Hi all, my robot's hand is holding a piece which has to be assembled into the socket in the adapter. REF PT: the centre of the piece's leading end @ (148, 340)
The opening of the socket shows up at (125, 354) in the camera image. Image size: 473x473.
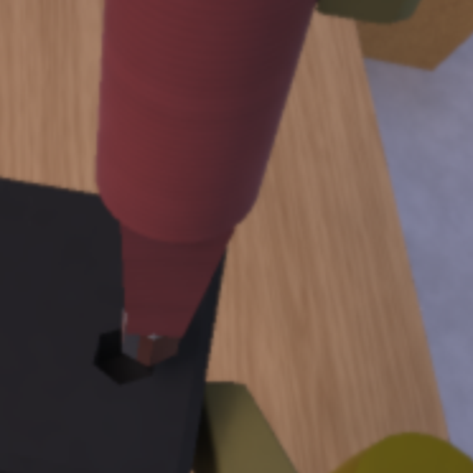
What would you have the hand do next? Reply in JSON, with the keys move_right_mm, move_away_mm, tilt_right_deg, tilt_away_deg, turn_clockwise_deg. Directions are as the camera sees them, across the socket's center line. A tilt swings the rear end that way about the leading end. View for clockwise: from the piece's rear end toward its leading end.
{"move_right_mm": -1.8, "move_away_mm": 0.2, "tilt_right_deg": 0, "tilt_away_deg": 0, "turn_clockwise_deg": 10}

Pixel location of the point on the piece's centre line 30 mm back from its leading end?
(188, 107)

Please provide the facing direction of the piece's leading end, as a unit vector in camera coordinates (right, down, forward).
[0.03, 0.48, 0.87]

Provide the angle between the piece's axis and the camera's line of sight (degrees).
28.9 deg

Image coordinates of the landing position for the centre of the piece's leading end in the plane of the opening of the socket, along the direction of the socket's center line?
(145, 360)
